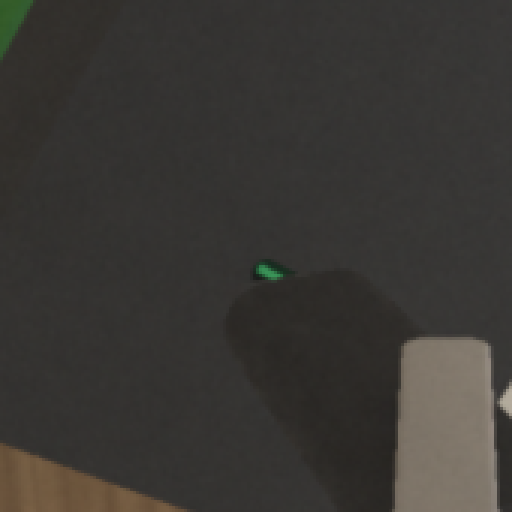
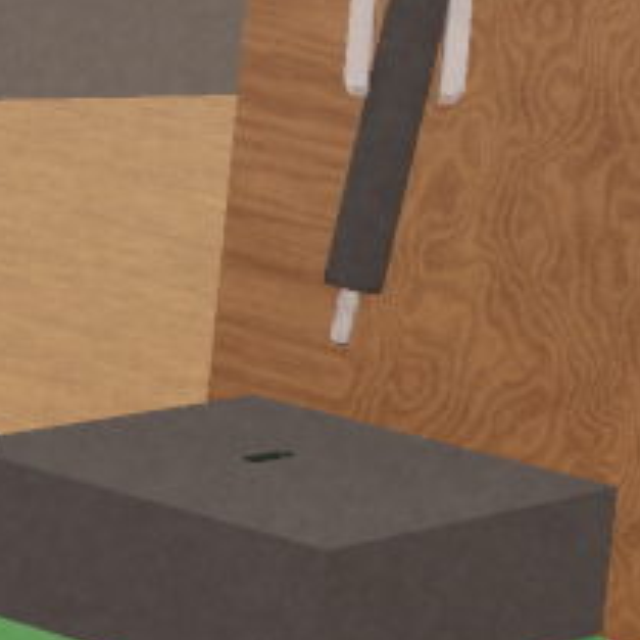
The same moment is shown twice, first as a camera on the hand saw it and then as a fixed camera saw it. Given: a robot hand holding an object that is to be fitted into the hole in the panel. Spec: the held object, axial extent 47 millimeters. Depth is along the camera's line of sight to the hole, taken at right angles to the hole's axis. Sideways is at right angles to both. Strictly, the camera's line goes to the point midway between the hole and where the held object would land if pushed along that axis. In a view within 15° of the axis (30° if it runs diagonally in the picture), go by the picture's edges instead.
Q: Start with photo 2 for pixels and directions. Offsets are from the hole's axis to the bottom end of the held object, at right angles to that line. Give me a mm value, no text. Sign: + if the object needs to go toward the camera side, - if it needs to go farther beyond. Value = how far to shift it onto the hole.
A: 6.1
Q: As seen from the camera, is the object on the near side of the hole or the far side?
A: far
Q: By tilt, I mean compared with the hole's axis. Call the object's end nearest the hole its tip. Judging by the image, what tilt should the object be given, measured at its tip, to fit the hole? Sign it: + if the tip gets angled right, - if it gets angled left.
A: 7°
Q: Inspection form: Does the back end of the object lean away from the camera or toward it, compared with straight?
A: The back end leans 5° away from the camera.
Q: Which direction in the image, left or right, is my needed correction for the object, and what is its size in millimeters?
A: Left, 7.2 mm
